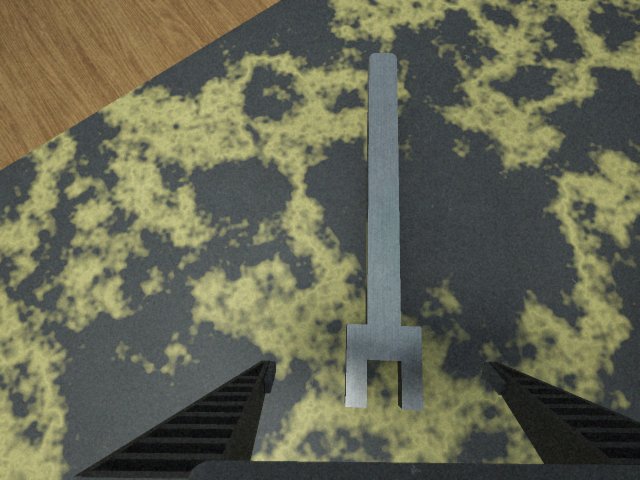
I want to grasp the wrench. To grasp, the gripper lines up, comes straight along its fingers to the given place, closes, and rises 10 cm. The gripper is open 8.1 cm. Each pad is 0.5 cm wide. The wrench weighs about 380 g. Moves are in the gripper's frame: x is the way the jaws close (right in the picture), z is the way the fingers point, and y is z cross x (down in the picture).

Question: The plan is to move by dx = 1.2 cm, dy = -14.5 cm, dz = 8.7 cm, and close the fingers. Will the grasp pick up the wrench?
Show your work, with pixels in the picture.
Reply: Open fingertips: [312, 45] and [457, 43]
Their height above the table: 4.4 cm
Way in: clear.
Between the pads: nothing. They close 3.5 cm short of it.
Answer: No

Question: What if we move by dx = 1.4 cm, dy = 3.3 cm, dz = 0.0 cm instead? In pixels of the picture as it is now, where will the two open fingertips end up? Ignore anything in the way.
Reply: [311, 439] and [508, 441]

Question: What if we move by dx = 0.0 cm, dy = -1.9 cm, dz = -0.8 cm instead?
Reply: [271, 331] and [495, 332]
